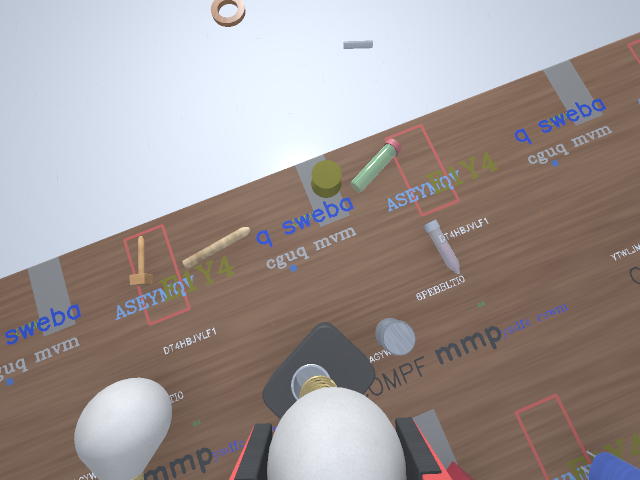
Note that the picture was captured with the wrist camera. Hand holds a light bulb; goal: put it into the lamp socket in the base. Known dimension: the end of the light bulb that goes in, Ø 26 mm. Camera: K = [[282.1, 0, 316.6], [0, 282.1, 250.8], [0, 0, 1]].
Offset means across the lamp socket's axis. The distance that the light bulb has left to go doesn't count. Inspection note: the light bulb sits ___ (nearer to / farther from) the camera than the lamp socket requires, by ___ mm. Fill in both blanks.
Nearer to, 3.0 mm

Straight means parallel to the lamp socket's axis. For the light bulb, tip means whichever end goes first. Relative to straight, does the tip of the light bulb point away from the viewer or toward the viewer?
toward

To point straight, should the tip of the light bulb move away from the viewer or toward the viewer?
away

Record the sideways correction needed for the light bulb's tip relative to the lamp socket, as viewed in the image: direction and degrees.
Right, 8°

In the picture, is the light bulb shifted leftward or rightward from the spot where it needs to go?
It's shifted rightward.
